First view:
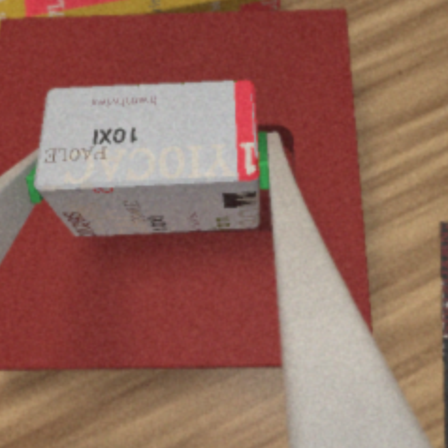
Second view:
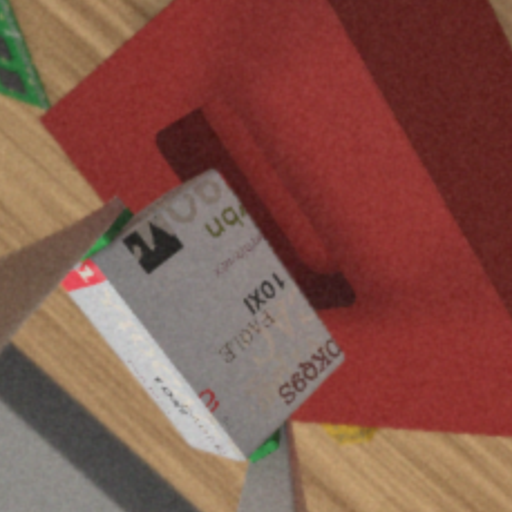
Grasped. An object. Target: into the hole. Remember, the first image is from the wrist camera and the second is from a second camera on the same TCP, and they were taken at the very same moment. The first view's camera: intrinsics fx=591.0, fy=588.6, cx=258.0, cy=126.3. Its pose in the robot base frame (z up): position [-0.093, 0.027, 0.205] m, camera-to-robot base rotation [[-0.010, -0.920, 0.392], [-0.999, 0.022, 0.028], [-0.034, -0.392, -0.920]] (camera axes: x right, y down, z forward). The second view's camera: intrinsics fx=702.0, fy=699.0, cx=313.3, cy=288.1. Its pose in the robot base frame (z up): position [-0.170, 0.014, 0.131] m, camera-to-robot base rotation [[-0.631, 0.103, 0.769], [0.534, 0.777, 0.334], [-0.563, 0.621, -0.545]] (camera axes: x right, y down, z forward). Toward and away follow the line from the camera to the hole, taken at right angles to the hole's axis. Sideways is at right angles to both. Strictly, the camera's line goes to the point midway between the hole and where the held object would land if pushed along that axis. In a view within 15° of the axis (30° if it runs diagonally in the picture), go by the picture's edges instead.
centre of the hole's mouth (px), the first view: [200, 177]
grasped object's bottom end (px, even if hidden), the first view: [167, 187]
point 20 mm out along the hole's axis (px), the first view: [191, 153]
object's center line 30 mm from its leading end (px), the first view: [149, 133]
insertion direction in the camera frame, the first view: [0.03, 0.39, 0.92]
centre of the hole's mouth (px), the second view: [253, 219]
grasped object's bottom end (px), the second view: [256, 272]
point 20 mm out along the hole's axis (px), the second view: [196, 272]
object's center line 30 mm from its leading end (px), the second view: [151, 362]
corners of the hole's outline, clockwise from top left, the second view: [148, 136], [222, 92], [363, 304], [277, 315]
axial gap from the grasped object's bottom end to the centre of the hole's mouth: 11.9 mm
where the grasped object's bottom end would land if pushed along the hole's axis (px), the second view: [288, 240]
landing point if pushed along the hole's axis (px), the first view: [174, 199]
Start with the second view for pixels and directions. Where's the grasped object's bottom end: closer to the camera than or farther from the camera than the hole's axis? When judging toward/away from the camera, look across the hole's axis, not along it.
closer
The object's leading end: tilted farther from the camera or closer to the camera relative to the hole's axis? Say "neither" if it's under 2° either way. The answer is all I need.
closer
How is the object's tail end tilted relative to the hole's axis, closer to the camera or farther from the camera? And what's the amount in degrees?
farther, 5.6°
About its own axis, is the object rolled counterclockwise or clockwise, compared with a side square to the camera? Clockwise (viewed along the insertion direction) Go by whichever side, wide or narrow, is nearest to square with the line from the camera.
clockwise
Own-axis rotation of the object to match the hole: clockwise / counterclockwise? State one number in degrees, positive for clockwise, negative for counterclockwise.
2.6
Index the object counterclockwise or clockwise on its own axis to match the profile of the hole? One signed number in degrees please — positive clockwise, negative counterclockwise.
2.6
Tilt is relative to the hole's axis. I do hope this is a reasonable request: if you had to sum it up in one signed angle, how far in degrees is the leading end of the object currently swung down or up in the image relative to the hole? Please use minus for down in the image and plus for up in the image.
-3.8°
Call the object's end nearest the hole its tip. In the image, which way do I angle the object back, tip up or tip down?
Tip up
